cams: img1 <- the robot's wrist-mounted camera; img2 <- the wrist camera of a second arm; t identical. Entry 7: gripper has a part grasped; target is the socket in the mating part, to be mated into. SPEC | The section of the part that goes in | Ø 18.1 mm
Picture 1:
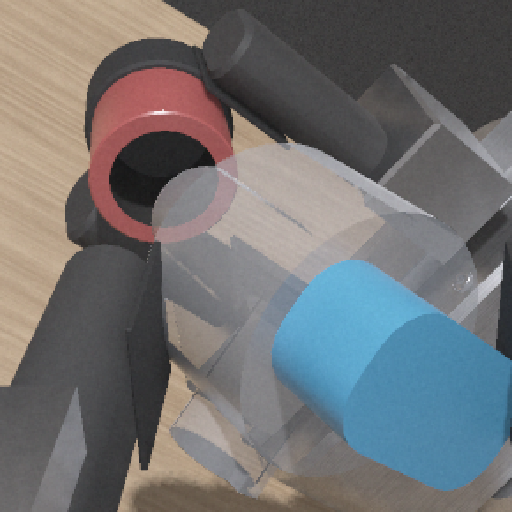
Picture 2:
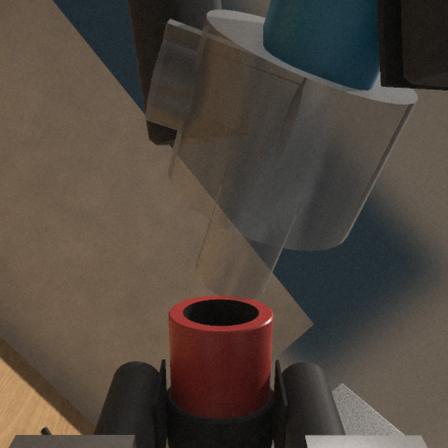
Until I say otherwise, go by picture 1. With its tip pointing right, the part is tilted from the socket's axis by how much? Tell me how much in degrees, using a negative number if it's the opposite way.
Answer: -23.9

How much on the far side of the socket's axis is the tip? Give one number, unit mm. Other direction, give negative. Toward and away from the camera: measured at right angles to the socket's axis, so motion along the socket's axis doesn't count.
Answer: 1.9

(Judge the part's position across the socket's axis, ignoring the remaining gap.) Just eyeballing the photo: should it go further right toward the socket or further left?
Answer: It should go further left.

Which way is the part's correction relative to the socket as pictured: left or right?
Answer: Left

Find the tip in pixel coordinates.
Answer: (195, 211)

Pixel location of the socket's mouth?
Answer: (164, 180)

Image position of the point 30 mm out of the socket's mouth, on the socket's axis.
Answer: (172, 259)

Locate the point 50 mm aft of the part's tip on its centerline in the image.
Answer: (358, 340)

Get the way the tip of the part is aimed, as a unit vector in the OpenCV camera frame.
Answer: [-0.59, -0.36, 0.72]

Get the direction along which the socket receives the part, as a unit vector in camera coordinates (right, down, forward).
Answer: [-0.22, -0.44, 0.87]

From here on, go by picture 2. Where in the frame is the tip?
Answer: (229, 278)

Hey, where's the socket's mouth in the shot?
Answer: (220, 311)

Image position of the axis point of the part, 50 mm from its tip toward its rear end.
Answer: (309, 67)

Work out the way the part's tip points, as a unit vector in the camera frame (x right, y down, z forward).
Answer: [-0.30, 0.73, 0.62]

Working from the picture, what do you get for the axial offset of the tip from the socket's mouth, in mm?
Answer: 10.7 mm

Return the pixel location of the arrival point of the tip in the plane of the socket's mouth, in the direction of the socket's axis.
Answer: (229, 318)

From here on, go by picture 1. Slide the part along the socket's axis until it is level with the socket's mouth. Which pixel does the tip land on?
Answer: (191, 186)

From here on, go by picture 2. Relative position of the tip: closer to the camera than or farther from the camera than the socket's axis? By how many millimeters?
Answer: Closer, 4.7 mm

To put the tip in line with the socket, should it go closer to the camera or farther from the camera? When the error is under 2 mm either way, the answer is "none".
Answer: Farther
